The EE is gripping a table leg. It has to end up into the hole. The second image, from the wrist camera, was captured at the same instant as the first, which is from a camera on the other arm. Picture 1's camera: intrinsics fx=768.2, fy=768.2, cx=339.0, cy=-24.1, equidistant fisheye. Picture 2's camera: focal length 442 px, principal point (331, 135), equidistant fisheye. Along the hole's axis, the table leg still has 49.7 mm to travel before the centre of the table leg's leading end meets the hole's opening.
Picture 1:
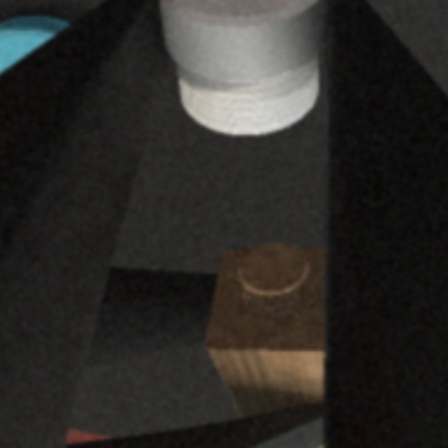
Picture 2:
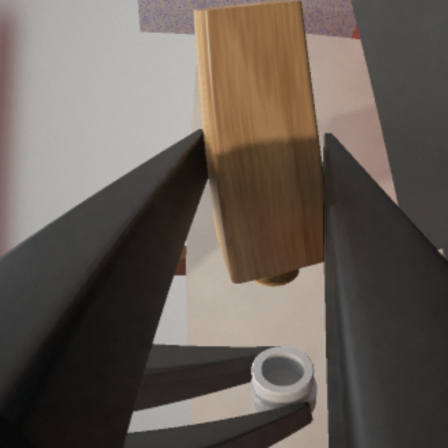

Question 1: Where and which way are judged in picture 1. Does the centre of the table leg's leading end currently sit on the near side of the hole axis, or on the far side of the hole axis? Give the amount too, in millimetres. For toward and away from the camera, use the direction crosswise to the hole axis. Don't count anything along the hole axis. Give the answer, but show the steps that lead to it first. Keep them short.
Picture 1: leading end at (273, 266), hole at (249, 90)
Picture 2: leading end at (275, 272), hole at (282, 368)
Let g be the gap along the axis, d the offset away from picture 1's camera, and s the offset to the right in picture 1
s ≈ 2.0 mm
In picture 1 it looks 39.1 mm out along the axis: 0.77 g - 0.63 d + 0.01 s = 39.1
In picture 2 it looks -1.3 mm across the axis (right is positive): 0.99 d - 0.11 s = -1.3
Solving: g = 49.9 mm, d = -1.1 mm
Final answer: near side, 1.1 mm
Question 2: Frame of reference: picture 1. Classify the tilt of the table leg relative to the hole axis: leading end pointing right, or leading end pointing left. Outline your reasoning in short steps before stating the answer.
Leading end at (273, 266)
50 mm back along its center line: (301, 388)
If it were straight, that would be at (282, 376)
The difference has a component of 17.7 px right
At about 3.8 px/mm, that's 17.7 / 3.8 = 4.7 mm
Its tail end leans asin(4.7 / 50) = 5° that way, so its leading end points left
Final answer: left
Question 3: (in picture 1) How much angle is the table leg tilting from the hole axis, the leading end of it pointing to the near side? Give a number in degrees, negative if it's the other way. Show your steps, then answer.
Leading end at (273, 266)
50 mm back along its center line: (301, 388)
If it were straight, that would be at (282, 376)
The difference has a component of 14.3 px to the near side
At about 3.19 px/mm, that's 14.3 / 3.19 = 4.5 mm
Its tail end leans asin(4.5 / 50) = 5° that way, so its leading end points to the far side
Final answer: -5
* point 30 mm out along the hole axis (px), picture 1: (258, 204)
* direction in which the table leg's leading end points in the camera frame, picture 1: [-0.09, -0.89, -0.44]
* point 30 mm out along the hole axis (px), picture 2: (281, 318)
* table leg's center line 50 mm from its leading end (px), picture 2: (255, 123)
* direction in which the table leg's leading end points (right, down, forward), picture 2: [0.06, 0.94, 0.33]
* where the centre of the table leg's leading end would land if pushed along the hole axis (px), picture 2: (279, 365)
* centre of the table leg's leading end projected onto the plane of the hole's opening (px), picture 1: (261, 93)
